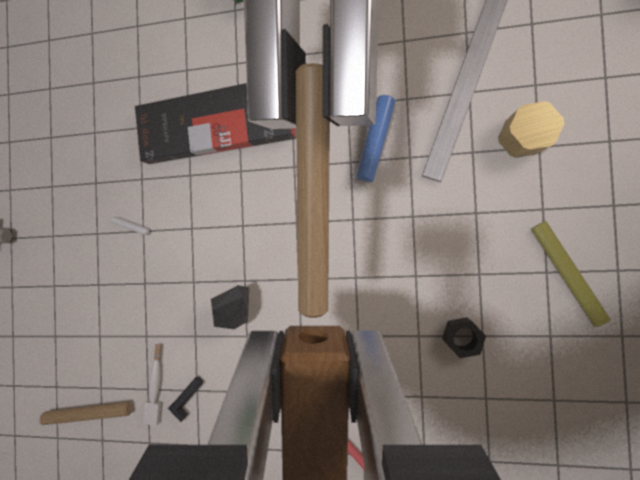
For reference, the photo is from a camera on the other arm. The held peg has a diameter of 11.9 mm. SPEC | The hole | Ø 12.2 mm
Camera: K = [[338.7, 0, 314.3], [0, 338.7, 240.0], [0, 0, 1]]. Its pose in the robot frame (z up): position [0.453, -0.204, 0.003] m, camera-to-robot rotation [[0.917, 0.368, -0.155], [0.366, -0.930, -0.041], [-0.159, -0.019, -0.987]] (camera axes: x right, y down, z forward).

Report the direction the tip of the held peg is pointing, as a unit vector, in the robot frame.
[0.33, -0.92, -0.21]
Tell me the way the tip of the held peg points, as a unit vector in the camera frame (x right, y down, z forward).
[0.00, 0.98, 0.19]
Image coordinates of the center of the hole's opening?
[313, 336]
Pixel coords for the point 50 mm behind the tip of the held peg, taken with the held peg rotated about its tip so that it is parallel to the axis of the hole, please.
[313, 184]
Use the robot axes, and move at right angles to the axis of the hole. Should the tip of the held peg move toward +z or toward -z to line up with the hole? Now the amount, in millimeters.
-z, 1.8 mm
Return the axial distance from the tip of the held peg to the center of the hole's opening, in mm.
10.7 mm
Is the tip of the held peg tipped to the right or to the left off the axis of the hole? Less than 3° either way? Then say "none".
none
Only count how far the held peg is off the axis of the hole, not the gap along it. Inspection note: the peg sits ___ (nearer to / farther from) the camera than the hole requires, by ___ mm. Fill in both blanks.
Nearer to, 1.8 mm
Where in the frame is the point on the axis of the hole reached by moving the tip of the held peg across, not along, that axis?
[313, 311]
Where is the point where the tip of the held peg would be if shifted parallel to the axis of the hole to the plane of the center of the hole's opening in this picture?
[313, 338]
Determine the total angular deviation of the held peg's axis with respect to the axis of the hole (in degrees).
0°
